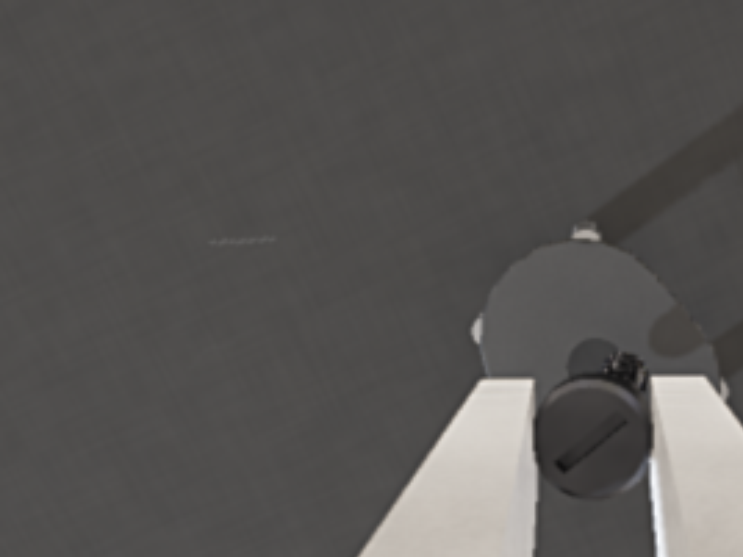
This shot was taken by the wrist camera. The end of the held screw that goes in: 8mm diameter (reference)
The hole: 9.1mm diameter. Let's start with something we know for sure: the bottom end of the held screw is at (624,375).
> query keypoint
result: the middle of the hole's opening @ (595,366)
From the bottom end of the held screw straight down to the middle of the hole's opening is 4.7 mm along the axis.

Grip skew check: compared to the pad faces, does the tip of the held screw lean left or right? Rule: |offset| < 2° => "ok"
right
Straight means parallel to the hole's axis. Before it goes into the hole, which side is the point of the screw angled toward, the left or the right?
It's angled toward the right.
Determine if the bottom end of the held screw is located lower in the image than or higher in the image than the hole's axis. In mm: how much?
lower, 0.7 mm
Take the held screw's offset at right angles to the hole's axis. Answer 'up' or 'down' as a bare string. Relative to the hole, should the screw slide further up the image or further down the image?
up
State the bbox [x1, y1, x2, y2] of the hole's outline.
[567, 338, 623, 393]
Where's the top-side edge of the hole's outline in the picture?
(595,338)
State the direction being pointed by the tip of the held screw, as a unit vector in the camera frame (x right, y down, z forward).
[0.12, -0.24, 0.96]
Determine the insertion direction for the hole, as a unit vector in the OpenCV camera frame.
[0.00, -0.24, 0.97]
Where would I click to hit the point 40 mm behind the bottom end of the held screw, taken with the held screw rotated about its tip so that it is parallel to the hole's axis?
(633,433)
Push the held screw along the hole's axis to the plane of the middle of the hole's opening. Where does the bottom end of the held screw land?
(623,370)
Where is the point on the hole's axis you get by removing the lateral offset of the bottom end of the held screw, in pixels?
(595,371)
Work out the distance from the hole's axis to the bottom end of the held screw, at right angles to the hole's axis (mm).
4.5 mm
